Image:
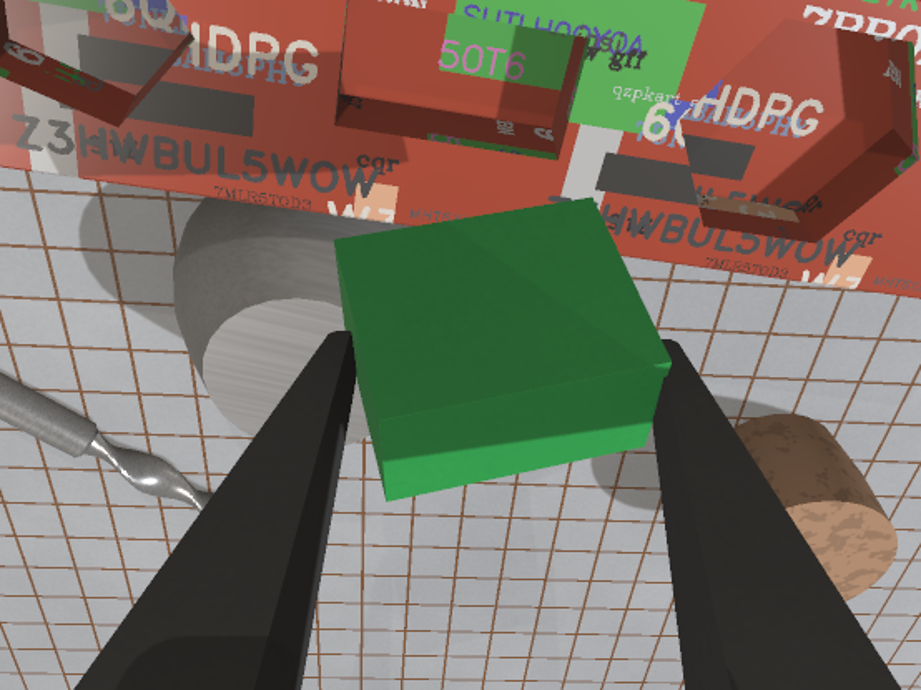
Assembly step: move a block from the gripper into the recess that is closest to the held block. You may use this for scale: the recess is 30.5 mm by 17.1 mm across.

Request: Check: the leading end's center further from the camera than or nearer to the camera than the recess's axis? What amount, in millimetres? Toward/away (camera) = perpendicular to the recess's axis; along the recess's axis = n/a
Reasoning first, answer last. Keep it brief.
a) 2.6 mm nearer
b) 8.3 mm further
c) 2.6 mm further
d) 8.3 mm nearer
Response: Leading end at (464, 266), recess at (459, 83)
Gap along the axis ≈ 29.5 mm
Pushed straight in, it lands at (458, 143)
Its miss has a component of 59.9 px further from the camera
Scale that way ≈ 7.18 px/mm
Offset = 59.9 / 7.18 = 8.3 mm
=> b
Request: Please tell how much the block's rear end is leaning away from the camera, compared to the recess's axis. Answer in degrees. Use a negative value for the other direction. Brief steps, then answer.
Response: Leading end at (464, 266)
20 mm back along its center line: (514, 409)
If it were straight, that would be at (470, 382)
The difference has a component of 35.3 px further from the camera
At about 7.67 px/mm, that's 35.3 / 7.67 = 4.6 mm
Its rear end leans asin(4.6 / 20) = 13° that way, so its leading end points nearer to the camera
=> 13
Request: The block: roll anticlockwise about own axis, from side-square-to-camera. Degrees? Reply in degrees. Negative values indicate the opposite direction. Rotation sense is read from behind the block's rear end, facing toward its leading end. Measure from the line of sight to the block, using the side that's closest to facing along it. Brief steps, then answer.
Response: Across its leading end, its midline runs from (339, 287) to (584, 245)
Square to the camera, that would run from (346, 308) to (584, 223)
So it's rolled about 14° clockwise
=> -14
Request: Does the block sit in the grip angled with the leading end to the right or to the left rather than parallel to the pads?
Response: left
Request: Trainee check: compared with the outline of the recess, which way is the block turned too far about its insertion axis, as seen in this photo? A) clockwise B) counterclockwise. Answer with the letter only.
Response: B
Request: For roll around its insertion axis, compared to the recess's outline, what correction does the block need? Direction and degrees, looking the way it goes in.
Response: Clockwise 11°
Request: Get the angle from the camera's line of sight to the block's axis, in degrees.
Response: 49°
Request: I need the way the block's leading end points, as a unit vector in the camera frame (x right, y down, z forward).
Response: [-0.26, -0.79, 0.56]
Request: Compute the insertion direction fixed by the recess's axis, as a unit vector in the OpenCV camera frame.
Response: [-0.04, -0.66, 0.75]
